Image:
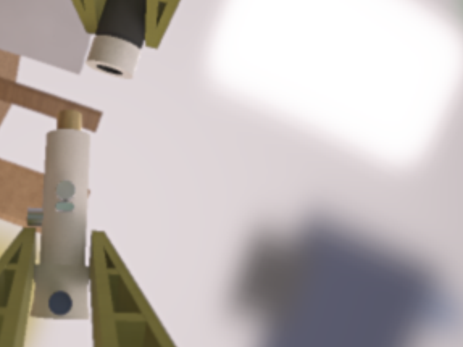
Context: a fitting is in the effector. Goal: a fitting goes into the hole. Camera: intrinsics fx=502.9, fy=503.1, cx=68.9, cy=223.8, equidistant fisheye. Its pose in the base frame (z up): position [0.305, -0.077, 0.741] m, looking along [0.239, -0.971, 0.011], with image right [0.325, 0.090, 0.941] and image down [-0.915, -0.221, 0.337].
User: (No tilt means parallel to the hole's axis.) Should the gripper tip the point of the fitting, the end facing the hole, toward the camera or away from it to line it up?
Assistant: Toward the camera
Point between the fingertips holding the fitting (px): (63, 247)
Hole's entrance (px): (109, 69)
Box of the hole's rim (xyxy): [95, 64, 123, 75]

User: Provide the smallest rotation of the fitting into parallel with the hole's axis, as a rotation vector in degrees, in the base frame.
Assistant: [5, -14, 12]

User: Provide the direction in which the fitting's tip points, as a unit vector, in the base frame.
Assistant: [0.95, 0.12, -0.29]
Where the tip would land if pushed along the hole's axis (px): (84, 65)

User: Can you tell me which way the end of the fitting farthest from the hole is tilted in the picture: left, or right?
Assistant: Right
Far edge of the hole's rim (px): (108, 72)
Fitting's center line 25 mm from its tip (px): (64, 206)
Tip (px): (69, 113)

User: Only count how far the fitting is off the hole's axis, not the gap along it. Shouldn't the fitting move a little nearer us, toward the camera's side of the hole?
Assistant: Yes

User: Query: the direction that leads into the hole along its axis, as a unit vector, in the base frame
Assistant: [0.94, 0.33, -0.04]
